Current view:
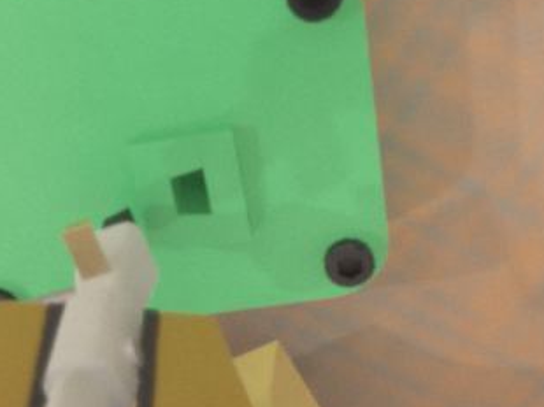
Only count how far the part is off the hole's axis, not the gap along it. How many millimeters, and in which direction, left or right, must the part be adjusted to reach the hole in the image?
7.7 mm, right
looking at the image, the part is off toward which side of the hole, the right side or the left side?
the left side
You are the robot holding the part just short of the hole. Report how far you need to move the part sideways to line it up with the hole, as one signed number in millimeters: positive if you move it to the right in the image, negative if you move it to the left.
+7.7 mm
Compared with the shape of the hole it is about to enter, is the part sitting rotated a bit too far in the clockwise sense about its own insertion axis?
No
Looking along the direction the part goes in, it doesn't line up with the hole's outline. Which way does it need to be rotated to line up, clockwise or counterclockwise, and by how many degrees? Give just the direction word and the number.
clockwise 10
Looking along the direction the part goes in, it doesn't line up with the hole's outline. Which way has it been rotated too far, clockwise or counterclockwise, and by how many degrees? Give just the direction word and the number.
counterclockwise 10
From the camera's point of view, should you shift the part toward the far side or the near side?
The near side
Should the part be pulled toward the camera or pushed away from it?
pulled
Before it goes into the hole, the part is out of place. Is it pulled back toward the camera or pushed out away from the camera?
Pushed out
